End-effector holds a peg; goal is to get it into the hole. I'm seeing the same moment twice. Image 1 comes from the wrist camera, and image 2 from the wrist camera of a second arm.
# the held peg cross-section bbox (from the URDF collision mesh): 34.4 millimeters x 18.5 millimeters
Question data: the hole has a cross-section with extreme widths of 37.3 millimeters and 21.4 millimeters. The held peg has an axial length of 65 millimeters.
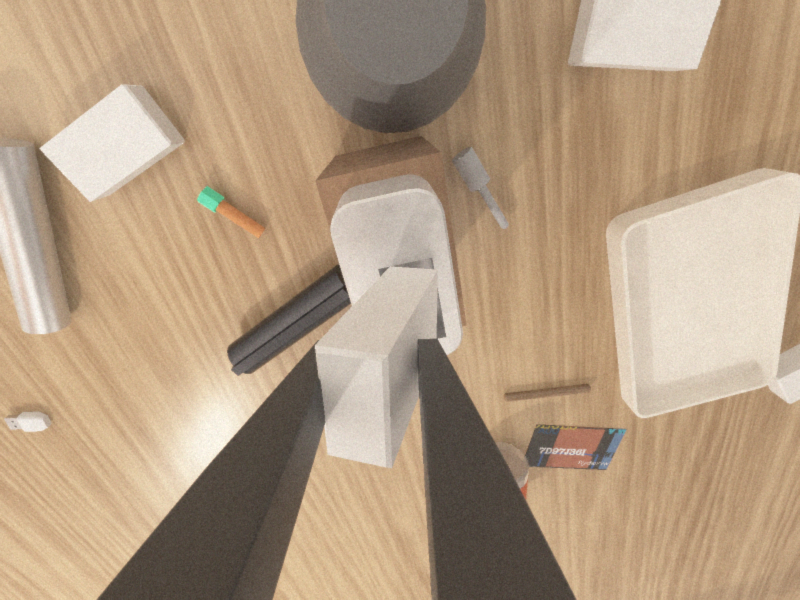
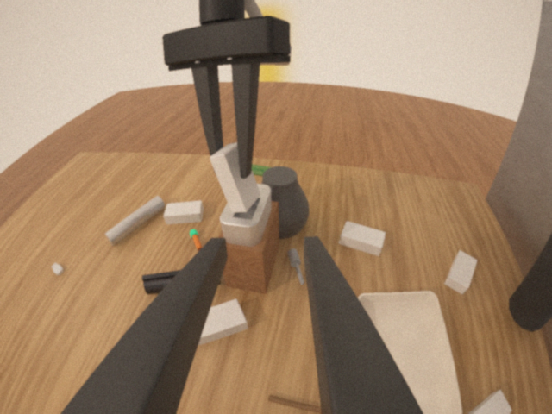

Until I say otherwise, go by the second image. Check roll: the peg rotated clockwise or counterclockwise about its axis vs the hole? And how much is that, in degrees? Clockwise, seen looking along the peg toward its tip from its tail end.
Clockwise, 10°
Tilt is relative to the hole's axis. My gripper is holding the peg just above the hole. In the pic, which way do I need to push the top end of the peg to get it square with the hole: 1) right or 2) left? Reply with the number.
1
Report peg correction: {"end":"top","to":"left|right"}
{"end":"top","to":"right"}
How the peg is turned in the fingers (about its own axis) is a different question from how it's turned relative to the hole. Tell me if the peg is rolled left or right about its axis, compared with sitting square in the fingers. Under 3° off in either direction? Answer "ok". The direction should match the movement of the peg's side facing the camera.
ok
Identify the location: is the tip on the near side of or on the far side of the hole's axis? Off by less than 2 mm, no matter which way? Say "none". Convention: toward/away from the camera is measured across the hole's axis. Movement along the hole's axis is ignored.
none
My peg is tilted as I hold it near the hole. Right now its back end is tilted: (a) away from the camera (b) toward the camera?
a
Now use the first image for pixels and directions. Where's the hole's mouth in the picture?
[414, 304]
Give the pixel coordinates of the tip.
[414, 308]
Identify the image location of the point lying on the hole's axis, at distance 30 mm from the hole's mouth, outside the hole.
[421, 346]
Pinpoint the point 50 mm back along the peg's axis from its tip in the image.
[373, 378]
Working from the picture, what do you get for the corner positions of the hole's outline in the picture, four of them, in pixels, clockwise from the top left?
[378, 269], [432, 257], [446, 337], [397, 346]
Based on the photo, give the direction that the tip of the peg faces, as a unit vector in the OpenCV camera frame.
[0.28, -0.37, 0.88]
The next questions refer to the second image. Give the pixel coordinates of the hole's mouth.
[247, 207]
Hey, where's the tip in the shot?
[247, 204]
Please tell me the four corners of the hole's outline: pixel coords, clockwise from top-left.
[242, 195], [260, 197], [251, 219], [232, 217]
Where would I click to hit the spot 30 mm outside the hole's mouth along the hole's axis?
[244, 184]
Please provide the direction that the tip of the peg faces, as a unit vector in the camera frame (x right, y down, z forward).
[0.28, 0.84, 0.46]
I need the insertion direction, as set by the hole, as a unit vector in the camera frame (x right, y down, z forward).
[0.02, 0.76, 0.64]
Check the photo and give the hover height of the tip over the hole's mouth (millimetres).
4 mm
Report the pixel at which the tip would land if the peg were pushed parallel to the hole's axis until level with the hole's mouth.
[247, 206]
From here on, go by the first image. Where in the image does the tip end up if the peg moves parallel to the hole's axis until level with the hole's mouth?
[413, 303]
